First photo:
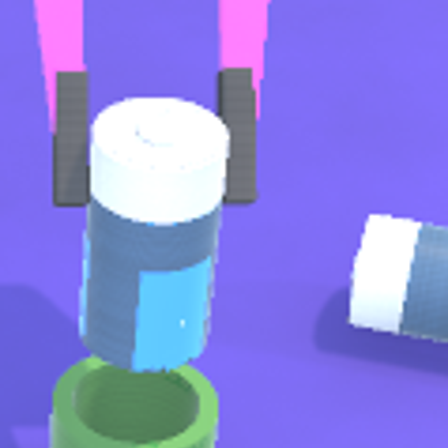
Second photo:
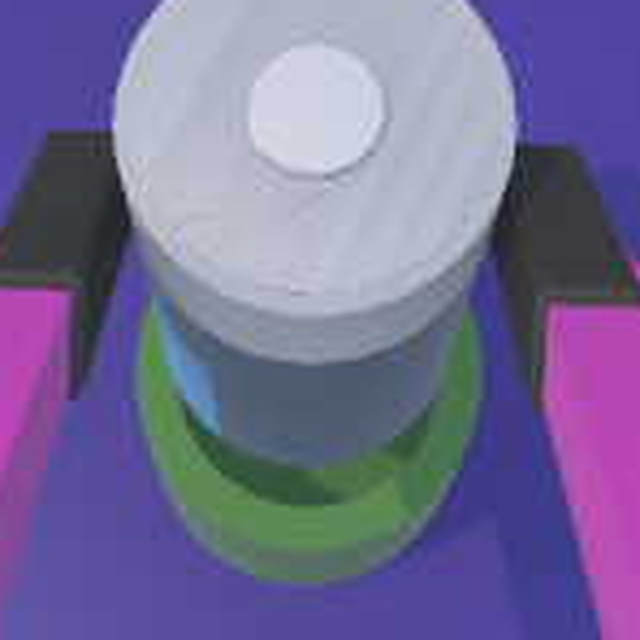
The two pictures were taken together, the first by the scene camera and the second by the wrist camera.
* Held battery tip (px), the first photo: [143, 332]
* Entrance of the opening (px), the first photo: [135, 401]
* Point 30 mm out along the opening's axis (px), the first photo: [143, 310]
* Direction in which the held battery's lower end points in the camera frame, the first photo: [-0.04, 0.77, 0.63]
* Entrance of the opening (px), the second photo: [309, 364]
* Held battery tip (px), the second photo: [308, 316]
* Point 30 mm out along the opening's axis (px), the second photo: [313, 297]
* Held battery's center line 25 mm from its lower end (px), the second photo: [310, 248]
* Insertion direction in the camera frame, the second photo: [-0.04, 0.49, 0.87]
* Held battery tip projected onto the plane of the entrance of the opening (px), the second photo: [306, 365]
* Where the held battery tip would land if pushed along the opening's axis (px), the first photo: [137, 401]
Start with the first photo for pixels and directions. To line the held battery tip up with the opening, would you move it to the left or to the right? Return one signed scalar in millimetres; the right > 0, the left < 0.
0
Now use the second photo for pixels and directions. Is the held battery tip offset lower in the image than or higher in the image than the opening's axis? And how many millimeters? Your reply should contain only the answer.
0 mm
